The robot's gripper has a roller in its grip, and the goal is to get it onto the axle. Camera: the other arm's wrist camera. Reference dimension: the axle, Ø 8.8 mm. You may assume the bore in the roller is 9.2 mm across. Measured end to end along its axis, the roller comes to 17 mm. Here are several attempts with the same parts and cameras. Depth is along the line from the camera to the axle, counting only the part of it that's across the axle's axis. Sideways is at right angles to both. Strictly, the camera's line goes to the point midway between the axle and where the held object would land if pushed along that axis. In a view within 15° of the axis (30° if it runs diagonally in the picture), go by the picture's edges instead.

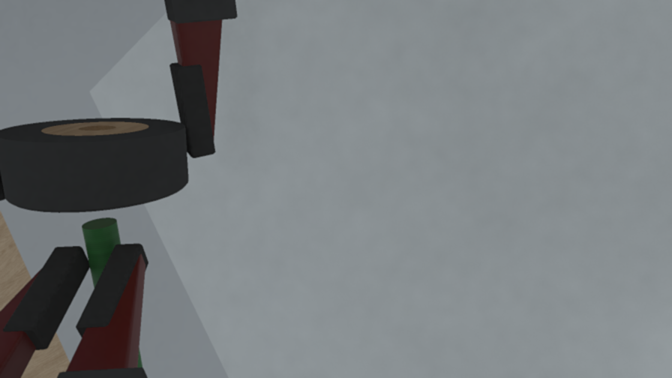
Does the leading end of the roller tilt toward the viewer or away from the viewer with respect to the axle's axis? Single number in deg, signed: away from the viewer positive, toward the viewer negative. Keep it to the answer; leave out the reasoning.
0

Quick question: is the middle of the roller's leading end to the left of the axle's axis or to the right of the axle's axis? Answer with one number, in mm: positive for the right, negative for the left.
+2.9

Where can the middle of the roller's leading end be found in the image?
(104, 187)

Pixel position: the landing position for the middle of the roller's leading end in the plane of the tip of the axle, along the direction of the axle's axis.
(109, 217)

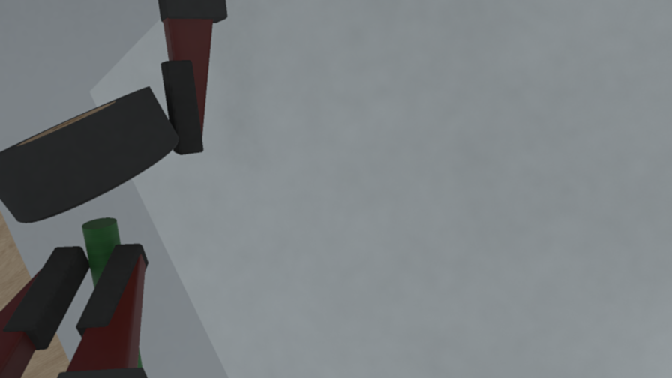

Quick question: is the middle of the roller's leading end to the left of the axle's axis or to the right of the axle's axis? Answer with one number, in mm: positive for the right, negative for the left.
+3.3

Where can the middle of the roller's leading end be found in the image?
(104, 177)

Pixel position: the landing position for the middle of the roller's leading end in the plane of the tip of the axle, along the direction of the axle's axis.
(111, 218)

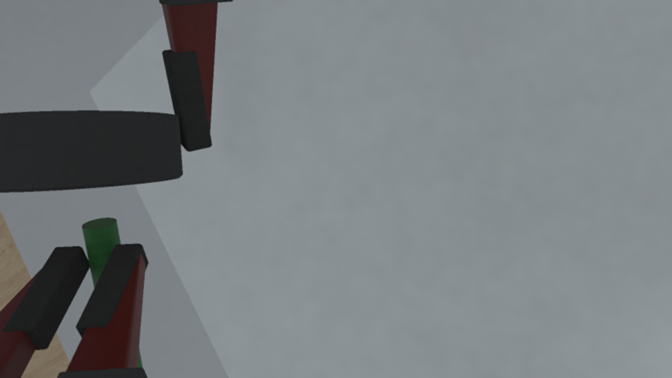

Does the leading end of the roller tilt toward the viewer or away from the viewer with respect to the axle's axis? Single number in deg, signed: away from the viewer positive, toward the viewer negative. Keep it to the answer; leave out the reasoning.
-11

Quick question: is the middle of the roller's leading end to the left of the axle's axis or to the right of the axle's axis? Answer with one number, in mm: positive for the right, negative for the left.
0.0

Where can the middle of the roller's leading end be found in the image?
(92, 182)

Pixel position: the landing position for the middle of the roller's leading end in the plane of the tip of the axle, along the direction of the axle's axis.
(100, 228)

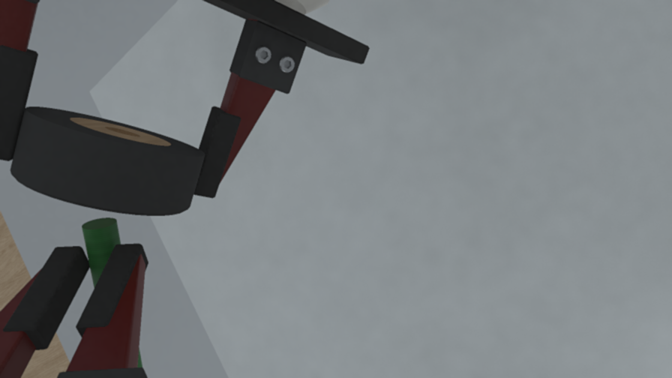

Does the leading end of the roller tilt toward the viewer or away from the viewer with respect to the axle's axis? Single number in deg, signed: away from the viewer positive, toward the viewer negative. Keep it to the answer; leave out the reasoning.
0

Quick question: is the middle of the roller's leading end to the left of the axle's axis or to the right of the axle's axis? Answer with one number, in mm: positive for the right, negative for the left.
+3.5

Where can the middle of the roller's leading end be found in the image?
(107, 189)

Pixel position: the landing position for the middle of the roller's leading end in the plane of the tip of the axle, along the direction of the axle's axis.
(112, 218)

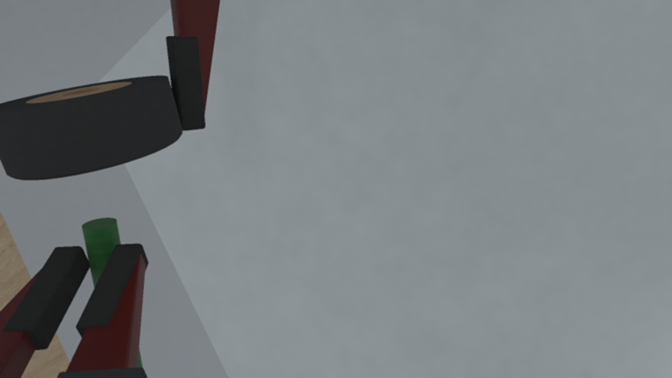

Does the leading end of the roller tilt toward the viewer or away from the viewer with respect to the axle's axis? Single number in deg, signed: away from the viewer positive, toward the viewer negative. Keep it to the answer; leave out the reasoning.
+1

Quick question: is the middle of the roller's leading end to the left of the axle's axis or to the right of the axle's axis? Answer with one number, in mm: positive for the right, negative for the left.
+3.7

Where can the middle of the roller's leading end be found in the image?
(101, 151)

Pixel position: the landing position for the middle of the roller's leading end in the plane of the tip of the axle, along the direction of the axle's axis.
(112, 213)

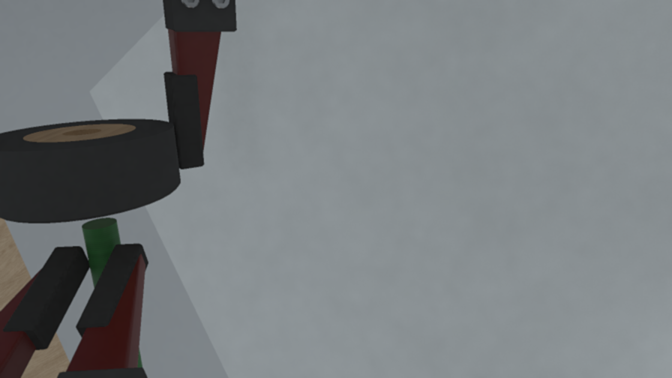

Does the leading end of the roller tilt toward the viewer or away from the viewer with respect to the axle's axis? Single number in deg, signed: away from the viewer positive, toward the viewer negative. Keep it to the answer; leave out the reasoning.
0

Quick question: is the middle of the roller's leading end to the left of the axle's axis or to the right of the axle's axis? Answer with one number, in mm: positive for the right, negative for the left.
0.0

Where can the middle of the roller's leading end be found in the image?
(93, 193)

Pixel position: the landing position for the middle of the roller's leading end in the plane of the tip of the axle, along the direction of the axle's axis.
(99, 223)

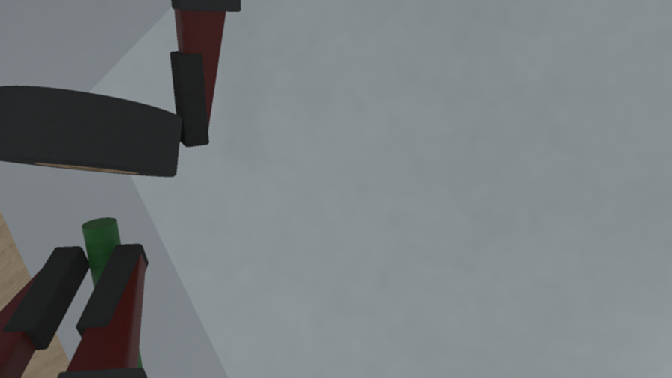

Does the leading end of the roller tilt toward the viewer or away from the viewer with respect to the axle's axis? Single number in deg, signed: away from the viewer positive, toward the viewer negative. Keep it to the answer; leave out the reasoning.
-14

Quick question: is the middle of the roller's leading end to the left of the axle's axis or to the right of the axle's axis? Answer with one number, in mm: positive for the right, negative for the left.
-0.1

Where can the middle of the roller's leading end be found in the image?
(88, 169)

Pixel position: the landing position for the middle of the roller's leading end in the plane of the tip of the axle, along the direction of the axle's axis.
(98, 220)

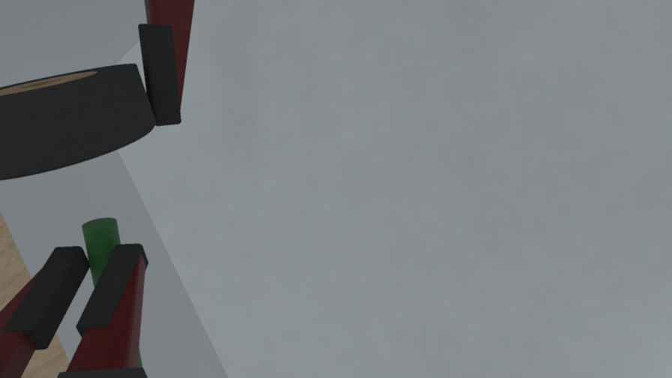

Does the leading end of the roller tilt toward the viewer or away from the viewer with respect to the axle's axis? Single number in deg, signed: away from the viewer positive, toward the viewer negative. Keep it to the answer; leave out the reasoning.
+1

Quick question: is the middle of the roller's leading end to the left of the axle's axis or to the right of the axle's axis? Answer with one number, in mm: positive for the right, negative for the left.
-3.8

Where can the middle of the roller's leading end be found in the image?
(68, 146)

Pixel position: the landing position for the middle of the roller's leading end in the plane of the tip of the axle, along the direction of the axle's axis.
(83, 223)
